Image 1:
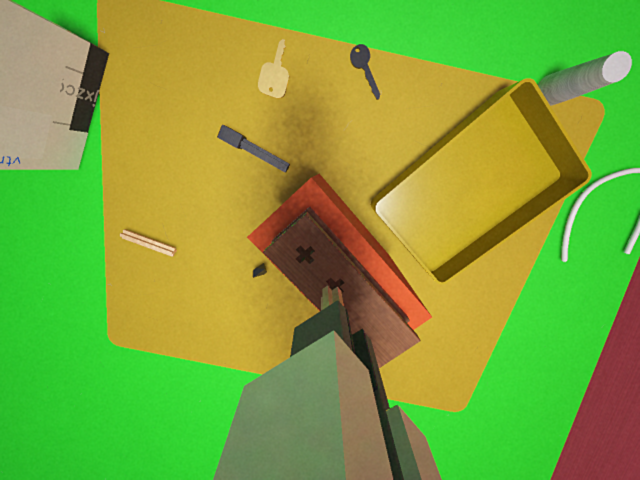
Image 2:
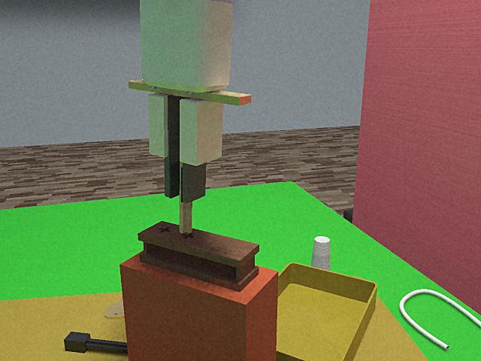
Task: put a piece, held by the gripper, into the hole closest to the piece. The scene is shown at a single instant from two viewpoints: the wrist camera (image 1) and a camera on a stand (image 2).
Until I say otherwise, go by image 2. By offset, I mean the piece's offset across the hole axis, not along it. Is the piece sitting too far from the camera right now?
No

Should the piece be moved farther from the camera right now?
Yes

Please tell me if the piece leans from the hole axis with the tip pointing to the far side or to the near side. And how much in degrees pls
2° to the far side

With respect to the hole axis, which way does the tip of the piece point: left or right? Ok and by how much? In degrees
2° left

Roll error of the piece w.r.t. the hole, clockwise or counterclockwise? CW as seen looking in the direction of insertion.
Clockwise

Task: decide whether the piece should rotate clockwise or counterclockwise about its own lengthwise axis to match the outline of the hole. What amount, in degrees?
5° counterclockwise
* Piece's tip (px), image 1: (331,294)
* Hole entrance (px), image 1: (334,286)
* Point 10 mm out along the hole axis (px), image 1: (335,295)
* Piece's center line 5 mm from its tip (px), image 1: (331,299)
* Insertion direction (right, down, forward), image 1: [0.04, -0.27, 0.96]
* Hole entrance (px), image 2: (187,235)
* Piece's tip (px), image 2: (185,231)
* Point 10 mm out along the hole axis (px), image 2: (187,224)
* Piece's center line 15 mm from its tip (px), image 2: (185,213)
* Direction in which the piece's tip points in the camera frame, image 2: [-0.05, 0.95, 0.32]
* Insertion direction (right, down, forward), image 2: [0.00, 0.95, 0.30]
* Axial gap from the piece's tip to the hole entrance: 5 mm
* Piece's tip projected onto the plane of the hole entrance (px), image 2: (185,237)
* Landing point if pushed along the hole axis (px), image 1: (331,289)

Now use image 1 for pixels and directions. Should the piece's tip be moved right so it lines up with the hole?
Yes
